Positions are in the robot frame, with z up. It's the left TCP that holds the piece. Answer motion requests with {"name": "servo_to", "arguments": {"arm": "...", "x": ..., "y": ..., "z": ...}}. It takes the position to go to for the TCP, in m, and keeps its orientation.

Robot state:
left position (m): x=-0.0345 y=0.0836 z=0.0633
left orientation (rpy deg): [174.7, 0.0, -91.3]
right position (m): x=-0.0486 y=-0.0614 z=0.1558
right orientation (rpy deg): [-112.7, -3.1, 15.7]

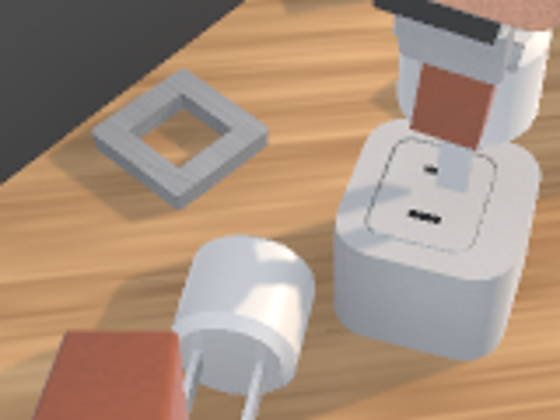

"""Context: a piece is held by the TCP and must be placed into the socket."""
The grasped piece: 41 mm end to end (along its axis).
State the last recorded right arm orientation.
[-112.7, -3.1, 15.7]
